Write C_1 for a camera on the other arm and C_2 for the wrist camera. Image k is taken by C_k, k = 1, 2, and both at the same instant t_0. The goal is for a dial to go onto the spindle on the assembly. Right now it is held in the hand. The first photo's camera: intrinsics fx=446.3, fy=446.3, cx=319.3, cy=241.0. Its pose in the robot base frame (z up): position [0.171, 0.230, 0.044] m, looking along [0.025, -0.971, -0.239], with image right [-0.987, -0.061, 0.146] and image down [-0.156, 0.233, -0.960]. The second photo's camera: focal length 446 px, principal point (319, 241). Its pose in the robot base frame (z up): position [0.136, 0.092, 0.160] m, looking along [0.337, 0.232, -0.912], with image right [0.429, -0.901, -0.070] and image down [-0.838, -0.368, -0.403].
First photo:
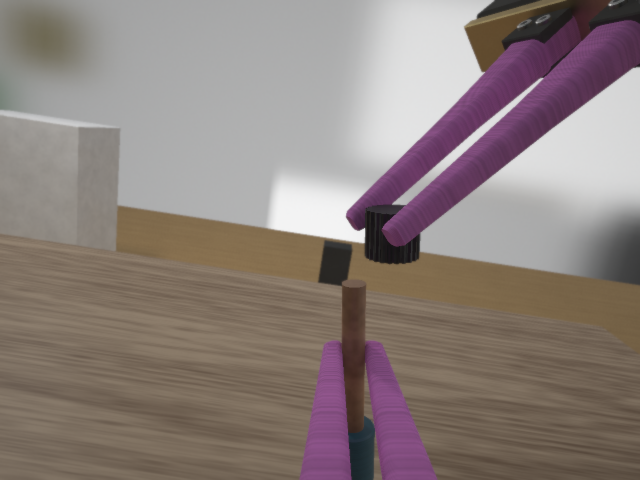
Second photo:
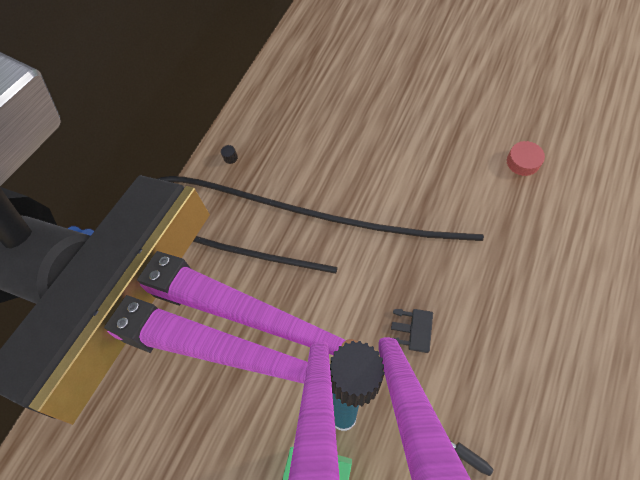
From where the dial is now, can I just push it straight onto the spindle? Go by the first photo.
Not yet. Move the dial 11 mm left and 7 mm towards the camera. Then push it straight on.
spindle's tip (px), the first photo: (354, 283)
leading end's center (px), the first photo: (391, 256)
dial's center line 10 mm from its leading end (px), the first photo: (392, 223)
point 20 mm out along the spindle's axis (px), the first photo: (354, 216)
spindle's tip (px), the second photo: (351, 348)
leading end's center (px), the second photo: (354, 380)
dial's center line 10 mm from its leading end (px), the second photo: (356, 371)
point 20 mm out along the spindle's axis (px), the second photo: (353, 327)
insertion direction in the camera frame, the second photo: [0.02, 0.54, 0.84]
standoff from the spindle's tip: 7 mm
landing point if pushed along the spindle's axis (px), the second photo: (353, 386)
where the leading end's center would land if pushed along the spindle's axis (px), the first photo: (391, 277)
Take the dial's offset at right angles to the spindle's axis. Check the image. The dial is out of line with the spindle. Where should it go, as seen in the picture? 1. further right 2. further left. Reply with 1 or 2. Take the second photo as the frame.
2
